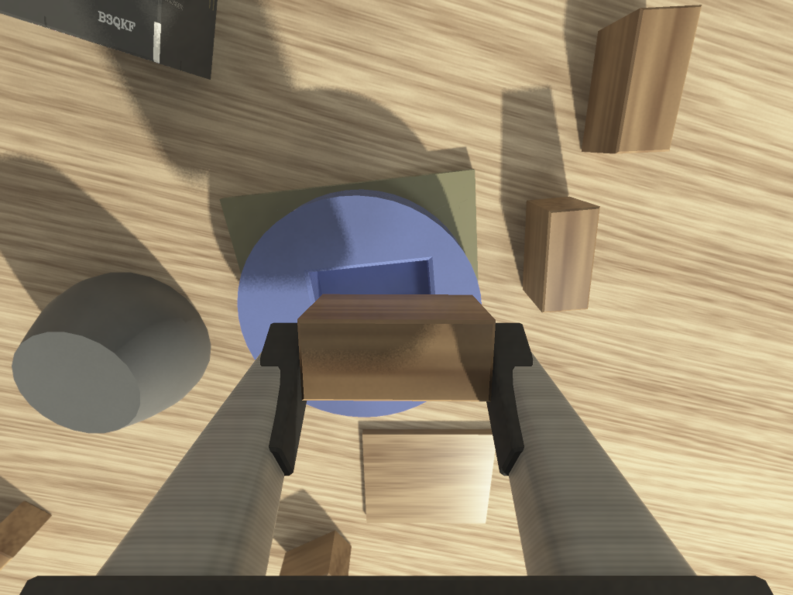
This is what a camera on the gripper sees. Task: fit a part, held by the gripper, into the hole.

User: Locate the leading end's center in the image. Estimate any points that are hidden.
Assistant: (397, 325)

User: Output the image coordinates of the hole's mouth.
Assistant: (372, 296)

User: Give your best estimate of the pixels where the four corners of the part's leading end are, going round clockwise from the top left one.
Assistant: (325, 296), (469, 296), (466, 354), (328, 353)

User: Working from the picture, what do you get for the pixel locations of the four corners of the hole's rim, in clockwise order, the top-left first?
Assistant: (308, 273), (428, 261), (433, 318), (320, 329)

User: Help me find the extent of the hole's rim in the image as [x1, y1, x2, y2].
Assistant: [308, 261, 433, 329]

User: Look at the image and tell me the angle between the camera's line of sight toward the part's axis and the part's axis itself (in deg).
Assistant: 16°

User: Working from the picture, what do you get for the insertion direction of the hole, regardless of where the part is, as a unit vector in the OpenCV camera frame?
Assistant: [0.00, -0.39, 0.92]

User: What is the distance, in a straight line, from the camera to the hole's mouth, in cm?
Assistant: 13.8 cm

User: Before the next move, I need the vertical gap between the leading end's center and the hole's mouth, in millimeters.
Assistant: 42 mm

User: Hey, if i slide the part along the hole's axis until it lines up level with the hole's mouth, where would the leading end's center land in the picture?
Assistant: (397, 272)

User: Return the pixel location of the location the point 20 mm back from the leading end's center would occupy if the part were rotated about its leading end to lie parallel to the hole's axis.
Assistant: (397, 370)

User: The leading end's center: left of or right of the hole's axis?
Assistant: Right

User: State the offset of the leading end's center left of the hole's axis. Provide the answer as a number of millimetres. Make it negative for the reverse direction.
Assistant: -8

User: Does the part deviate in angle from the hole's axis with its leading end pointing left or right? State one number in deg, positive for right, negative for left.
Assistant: 1

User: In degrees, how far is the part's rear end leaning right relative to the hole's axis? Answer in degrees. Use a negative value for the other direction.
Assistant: -1

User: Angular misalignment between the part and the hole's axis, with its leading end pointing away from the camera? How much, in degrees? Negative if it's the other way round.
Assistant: 11

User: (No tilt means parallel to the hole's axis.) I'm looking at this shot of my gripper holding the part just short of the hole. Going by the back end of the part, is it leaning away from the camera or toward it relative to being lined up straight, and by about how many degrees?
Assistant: Toward the camera, 11°

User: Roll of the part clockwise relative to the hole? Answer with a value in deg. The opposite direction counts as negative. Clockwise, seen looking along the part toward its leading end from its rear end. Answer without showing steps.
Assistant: 6

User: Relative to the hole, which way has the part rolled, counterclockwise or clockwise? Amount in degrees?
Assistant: Clockwise, 6°

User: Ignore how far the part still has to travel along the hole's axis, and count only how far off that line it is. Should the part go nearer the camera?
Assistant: No

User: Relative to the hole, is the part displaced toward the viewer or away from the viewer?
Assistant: Toward the viewer
